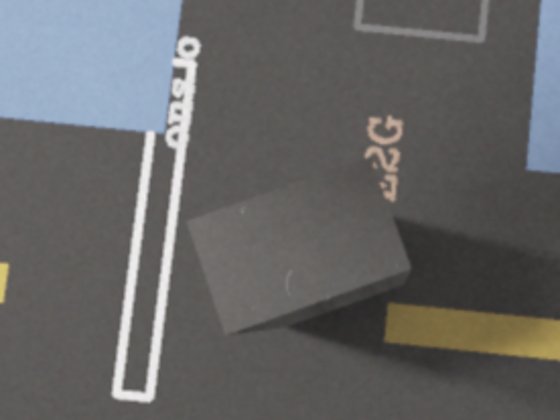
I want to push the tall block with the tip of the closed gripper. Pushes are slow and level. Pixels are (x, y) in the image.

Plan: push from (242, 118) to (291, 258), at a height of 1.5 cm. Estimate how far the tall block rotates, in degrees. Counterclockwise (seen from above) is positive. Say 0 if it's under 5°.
25

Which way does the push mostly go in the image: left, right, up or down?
down
